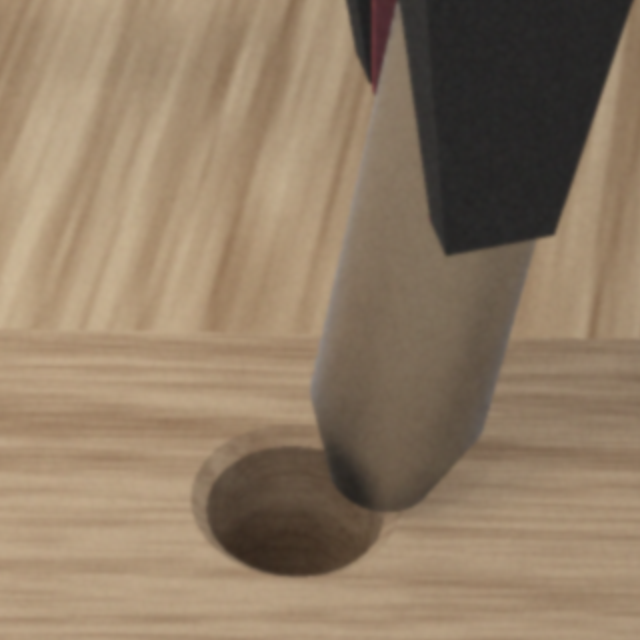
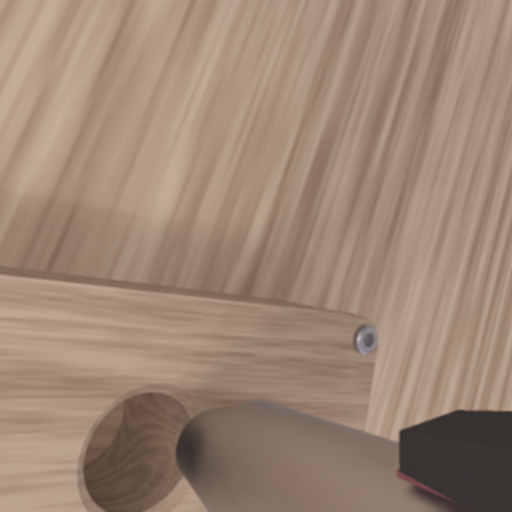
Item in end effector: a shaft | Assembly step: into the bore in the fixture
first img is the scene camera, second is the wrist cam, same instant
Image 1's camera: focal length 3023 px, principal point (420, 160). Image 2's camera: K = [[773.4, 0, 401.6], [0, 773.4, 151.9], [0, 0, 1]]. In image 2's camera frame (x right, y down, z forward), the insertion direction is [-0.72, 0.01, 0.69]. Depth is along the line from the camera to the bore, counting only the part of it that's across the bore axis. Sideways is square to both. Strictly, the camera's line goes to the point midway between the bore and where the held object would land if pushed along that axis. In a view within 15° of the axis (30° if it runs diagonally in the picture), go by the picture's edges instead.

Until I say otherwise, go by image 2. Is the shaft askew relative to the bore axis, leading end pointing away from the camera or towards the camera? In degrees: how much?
towards, 6 deg
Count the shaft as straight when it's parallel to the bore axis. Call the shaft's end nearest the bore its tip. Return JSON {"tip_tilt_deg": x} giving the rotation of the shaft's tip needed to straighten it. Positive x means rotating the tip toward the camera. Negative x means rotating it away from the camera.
{"tip_tilt_deg": -6}
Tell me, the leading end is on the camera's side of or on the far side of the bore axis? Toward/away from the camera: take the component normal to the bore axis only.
far side
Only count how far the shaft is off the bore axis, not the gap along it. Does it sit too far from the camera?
Yes.
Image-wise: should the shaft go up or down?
Down
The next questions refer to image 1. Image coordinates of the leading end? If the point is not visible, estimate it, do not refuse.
(380, 474)
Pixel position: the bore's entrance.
(296, 499)
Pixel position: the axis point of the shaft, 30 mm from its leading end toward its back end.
(423, 302)
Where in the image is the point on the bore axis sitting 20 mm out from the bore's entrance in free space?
(302, 385)
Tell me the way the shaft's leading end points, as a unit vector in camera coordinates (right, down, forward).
[-0.18, 0.75, 0.64]
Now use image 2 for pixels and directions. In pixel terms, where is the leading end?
(203, 443)
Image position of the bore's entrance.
(146, 455)
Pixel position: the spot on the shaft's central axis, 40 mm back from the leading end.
(358, 503)
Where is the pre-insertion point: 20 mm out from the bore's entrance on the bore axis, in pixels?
(204, 485)
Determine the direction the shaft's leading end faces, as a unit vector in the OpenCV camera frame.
[-0.80, -0.02, 0.60]
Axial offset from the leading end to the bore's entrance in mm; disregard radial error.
2 mm
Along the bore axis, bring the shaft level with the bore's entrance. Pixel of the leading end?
(196, 440)
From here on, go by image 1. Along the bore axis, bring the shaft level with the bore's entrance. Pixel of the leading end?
(378, 487)
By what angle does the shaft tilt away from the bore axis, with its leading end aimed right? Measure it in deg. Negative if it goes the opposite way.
-7
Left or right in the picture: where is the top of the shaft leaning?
Right
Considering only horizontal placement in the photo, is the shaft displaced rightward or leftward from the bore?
It's displaced rightward.
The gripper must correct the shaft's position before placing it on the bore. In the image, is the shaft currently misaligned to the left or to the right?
To the right
